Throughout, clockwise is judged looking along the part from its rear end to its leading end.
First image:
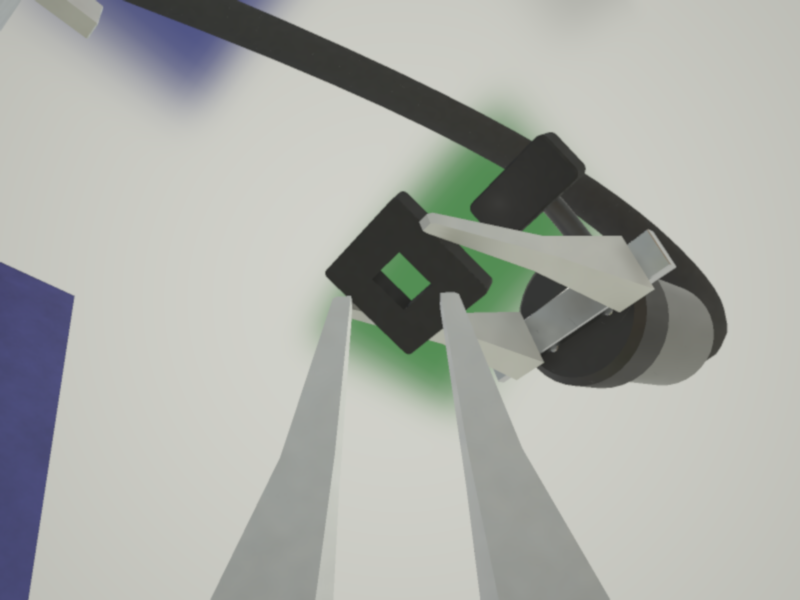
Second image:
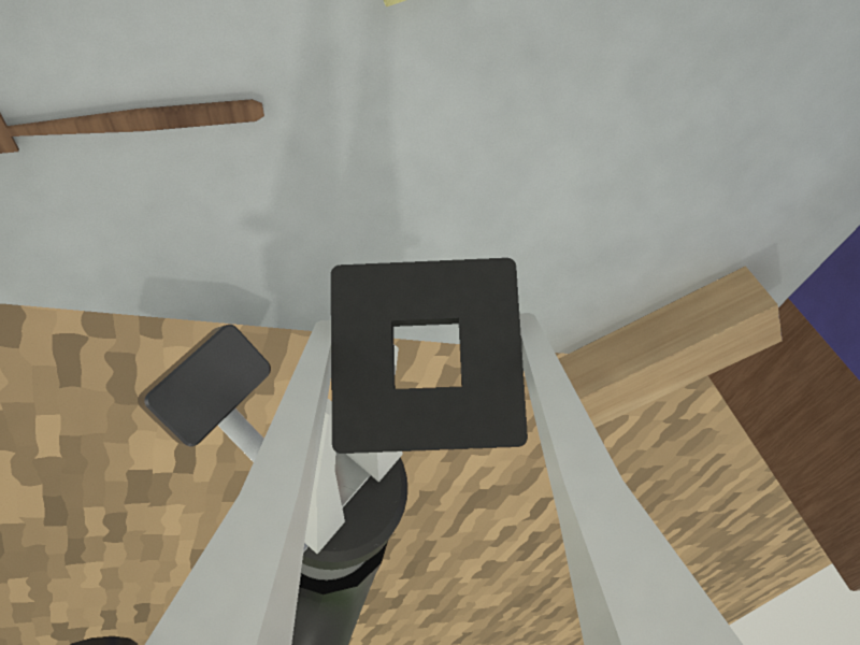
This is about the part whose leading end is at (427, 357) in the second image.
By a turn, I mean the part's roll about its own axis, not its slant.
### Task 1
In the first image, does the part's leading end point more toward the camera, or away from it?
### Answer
Toward
